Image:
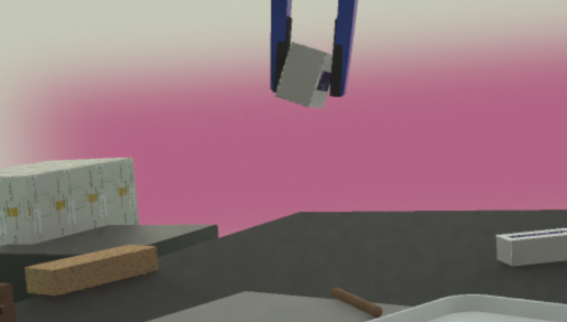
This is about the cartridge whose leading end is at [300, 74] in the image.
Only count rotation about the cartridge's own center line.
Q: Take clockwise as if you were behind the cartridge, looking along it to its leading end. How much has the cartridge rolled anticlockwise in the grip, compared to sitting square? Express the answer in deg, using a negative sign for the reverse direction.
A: 14.1

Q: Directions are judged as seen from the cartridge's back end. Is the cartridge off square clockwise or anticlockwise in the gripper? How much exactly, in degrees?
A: anticlockwise, 14.1°
